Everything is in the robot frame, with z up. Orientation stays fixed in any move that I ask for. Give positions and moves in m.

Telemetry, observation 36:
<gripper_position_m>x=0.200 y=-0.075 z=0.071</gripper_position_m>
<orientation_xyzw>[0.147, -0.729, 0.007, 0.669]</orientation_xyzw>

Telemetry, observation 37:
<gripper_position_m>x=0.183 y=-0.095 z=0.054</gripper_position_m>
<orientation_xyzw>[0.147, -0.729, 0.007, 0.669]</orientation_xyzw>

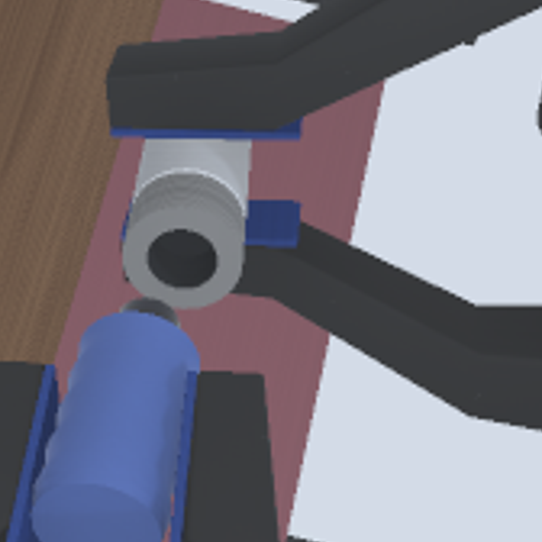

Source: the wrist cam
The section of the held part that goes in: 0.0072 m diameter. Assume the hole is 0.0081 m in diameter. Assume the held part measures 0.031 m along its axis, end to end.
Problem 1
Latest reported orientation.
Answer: [0.147, -0.729, 0.007, 0.669]
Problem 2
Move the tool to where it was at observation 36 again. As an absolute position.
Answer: x=0.200 y=-0.075 z=0.071
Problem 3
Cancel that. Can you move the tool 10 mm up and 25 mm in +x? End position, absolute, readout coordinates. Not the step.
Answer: x=0.208 y=-0.095 z=0.064
